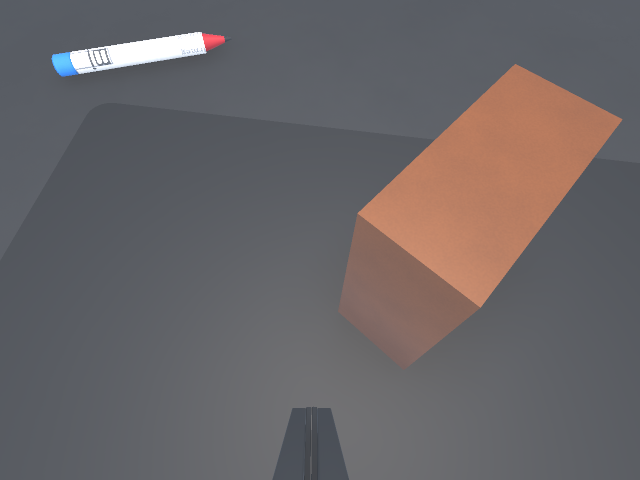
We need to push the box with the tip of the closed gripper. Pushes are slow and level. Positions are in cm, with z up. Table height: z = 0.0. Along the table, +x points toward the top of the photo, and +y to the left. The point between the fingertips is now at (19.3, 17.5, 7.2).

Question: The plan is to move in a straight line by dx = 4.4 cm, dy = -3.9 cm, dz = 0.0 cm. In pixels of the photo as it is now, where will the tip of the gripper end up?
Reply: (424, 285)

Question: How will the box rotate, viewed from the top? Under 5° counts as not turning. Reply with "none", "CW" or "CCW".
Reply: none
